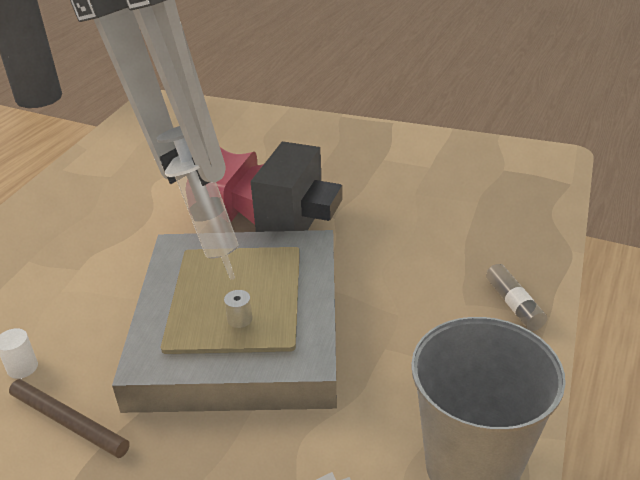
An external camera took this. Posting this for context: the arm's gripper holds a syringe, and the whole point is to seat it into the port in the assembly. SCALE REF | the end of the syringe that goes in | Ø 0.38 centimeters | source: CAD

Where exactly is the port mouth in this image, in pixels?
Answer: (237, 298)
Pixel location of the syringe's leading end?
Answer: (232, 278)
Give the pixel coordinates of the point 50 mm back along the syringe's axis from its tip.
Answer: (201, 195)
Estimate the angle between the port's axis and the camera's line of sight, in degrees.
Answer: 49°
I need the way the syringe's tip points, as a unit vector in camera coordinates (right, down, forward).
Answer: [0.27, 0.87, 0.41]
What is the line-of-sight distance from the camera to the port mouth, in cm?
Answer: 40.4 cm
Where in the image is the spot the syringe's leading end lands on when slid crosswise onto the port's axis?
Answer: (234, 276)
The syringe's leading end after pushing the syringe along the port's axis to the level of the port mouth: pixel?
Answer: (235, 300)
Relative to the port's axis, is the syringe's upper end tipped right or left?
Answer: left
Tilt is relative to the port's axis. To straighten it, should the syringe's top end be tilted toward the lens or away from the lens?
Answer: Toward the lens, 14 degrees.
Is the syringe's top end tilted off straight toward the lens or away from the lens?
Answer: Away from the lens, 14 degrees.
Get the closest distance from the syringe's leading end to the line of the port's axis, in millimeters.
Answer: 2 mm
